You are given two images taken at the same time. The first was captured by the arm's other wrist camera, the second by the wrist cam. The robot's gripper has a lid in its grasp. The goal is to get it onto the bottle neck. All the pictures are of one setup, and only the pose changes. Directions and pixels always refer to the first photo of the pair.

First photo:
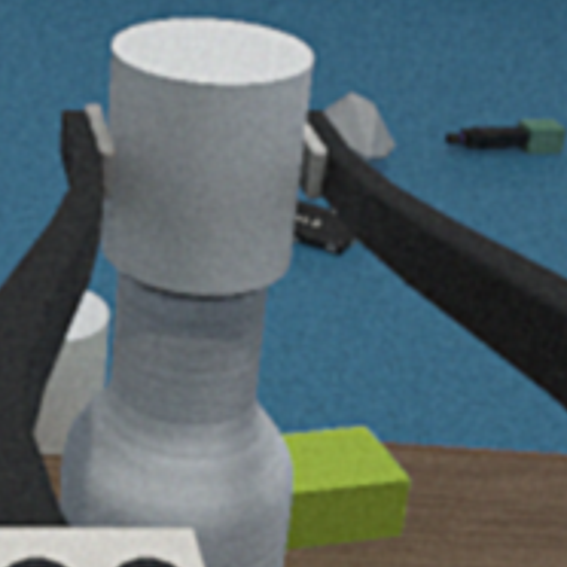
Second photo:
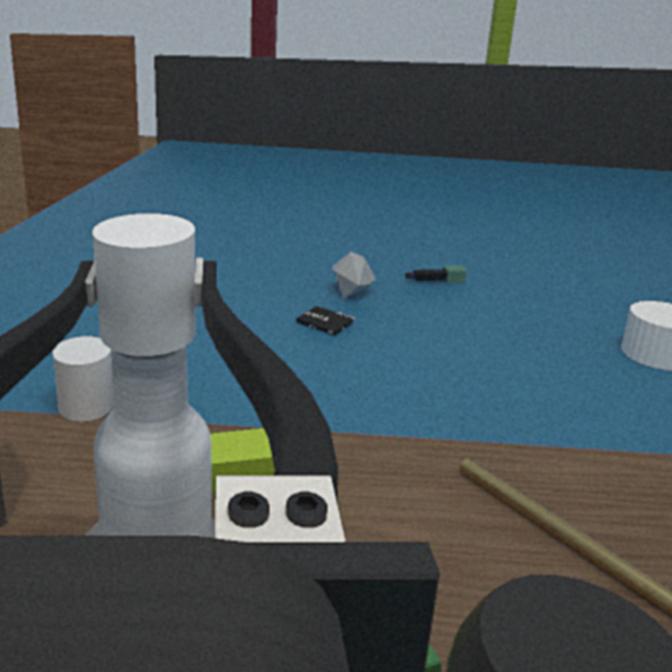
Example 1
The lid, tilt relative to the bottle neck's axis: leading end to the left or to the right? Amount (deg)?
0°
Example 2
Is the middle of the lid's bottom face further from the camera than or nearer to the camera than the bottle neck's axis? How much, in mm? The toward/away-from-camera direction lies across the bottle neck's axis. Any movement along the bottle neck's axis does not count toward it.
0 mm
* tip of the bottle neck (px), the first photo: (193, 266)

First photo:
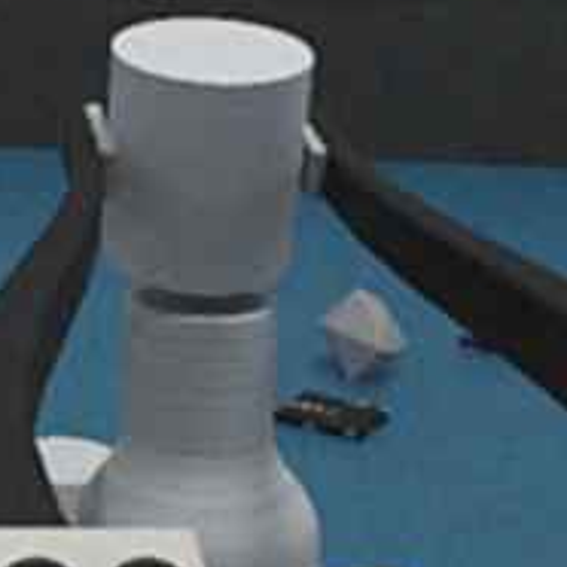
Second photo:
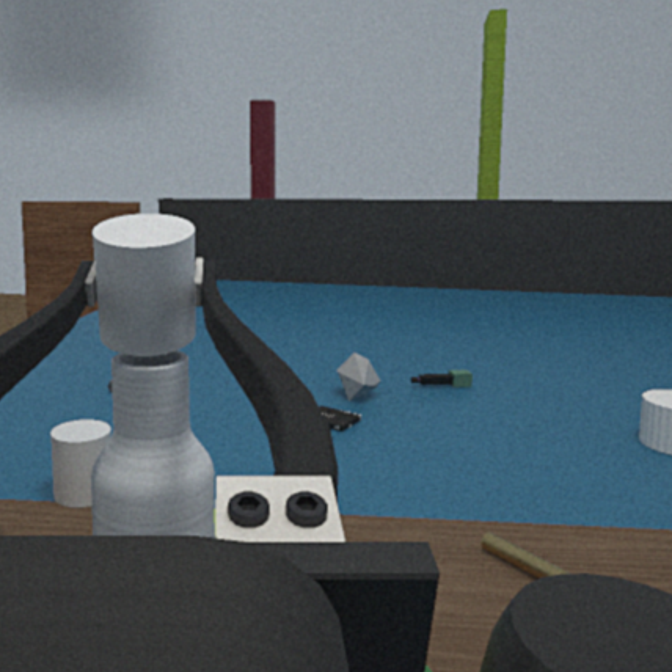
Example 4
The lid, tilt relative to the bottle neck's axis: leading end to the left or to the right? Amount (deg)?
3° left
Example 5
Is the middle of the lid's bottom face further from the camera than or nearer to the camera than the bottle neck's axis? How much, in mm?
2 mm further
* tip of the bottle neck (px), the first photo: (199, 297)

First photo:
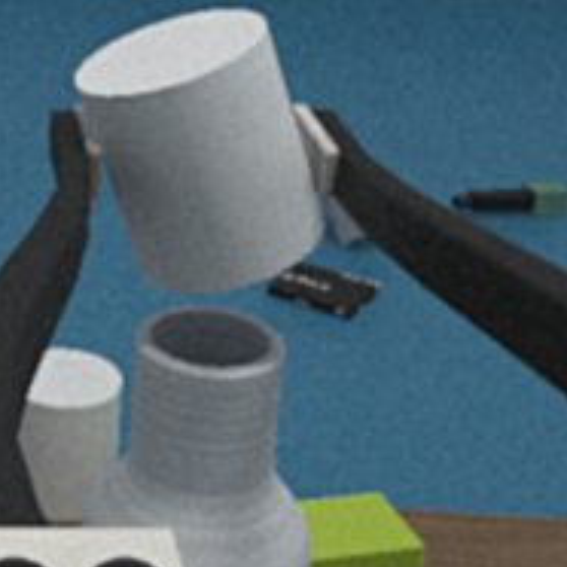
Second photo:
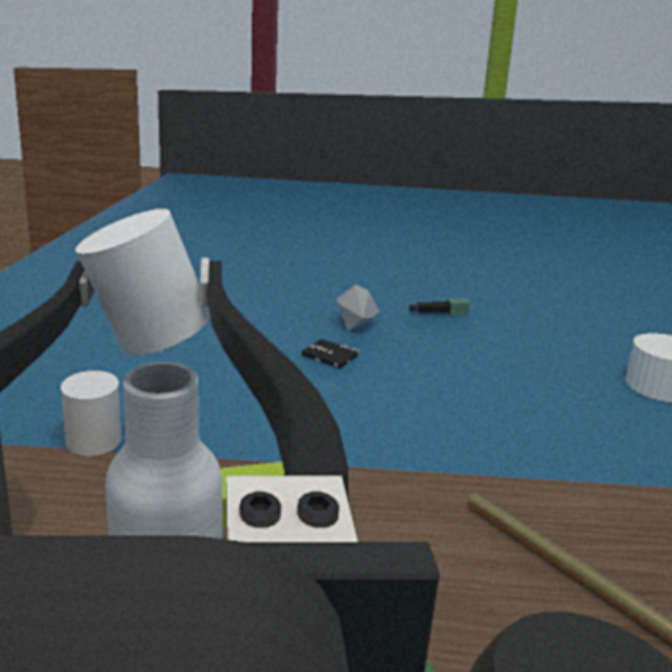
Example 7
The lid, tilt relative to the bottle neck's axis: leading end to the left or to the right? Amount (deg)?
20° right
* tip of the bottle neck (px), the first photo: (209, 338)
